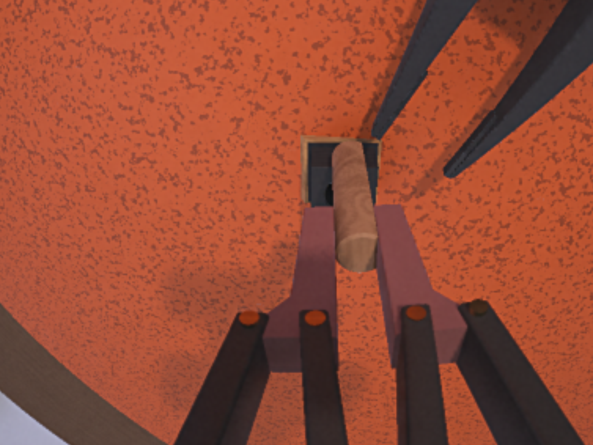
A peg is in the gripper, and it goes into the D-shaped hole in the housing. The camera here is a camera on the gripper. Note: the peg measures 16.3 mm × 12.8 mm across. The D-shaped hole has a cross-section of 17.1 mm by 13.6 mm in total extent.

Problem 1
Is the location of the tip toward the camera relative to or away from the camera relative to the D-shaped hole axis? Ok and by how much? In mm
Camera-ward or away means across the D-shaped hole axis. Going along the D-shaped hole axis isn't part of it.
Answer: toward, 20.1 mm
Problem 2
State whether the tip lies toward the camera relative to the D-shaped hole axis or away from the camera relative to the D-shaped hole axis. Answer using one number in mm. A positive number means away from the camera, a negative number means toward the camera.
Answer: -20.1
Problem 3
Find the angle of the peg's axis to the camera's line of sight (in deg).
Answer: 28.5 degrees
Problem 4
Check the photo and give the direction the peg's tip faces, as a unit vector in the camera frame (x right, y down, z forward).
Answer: [0.00, -0.42, 0.91]
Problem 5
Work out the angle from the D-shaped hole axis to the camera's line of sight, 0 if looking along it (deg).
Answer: 33.8 degrees
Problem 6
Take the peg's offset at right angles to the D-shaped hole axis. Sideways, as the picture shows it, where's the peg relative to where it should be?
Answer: Too far right
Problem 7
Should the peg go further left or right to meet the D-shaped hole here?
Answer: left
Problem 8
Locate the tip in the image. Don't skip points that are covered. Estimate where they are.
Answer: x=350, y=156
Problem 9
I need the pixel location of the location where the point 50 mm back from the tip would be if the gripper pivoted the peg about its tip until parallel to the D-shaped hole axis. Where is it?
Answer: x=359, y=228
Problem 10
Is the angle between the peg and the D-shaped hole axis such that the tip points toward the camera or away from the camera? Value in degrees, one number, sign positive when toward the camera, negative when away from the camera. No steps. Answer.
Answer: 0.0
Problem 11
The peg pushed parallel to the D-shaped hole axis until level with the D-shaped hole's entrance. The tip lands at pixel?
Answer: x=350, y=156
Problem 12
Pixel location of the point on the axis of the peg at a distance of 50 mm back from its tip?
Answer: x=359, y=228
